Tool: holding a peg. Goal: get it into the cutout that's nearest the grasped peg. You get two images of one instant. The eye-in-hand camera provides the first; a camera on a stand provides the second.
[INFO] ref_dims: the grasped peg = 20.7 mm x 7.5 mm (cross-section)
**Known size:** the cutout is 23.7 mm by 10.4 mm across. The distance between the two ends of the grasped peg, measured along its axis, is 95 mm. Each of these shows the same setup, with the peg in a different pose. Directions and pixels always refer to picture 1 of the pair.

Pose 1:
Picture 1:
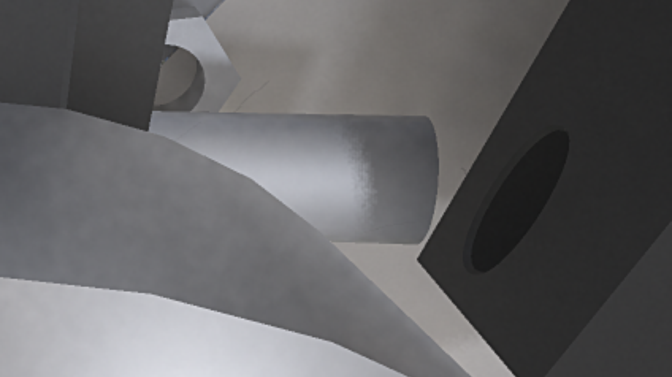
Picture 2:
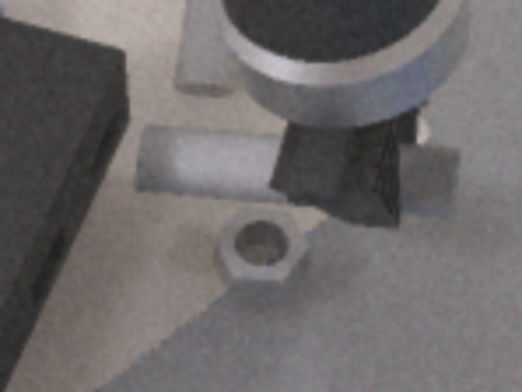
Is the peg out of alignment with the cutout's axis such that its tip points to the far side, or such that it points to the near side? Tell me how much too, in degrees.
10° to the far side
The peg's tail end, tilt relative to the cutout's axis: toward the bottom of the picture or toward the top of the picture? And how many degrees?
8° down
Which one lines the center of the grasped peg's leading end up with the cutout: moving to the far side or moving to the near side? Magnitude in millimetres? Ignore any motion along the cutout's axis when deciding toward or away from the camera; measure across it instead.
3 mm to the near side
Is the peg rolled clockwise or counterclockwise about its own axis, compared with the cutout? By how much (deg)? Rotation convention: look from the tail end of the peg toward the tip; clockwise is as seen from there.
27° counterclockwise
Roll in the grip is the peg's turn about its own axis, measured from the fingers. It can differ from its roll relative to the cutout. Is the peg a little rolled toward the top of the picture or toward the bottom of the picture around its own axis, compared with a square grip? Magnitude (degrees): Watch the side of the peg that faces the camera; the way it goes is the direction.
27° up
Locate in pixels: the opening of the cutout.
(511, 203)

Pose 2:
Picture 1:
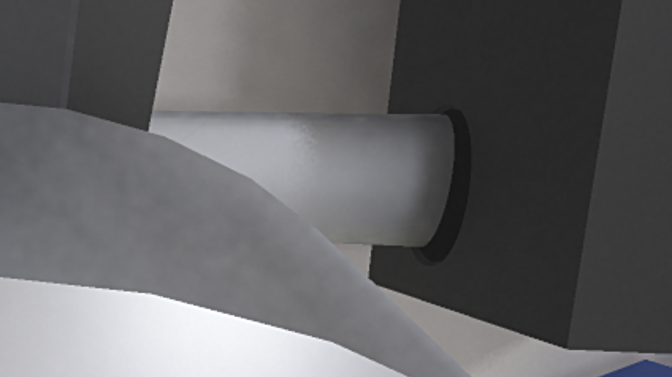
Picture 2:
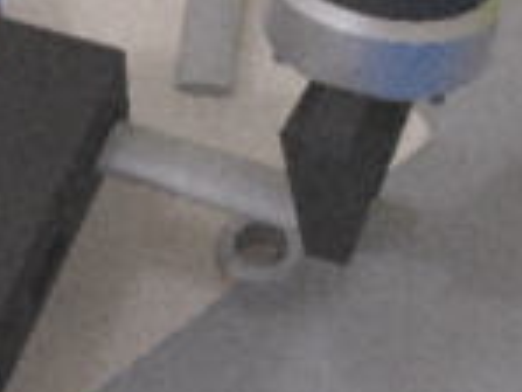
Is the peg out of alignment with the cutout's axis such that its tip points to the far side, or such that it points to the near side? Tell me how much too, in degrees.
2° to the near side
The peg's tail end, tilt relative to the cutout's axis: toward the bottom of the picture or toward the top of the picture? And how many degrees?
0°
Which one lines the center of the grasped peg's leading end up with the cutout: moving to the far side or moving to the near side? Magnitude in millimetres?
1 mm to the near side
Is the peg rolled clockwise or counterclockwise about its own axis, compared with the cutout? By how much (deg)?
4° clockwise
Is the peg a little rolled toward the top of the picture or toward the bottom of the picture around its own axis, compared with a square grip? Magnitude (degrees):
17° up
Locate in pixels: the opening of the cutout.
(436, 186)
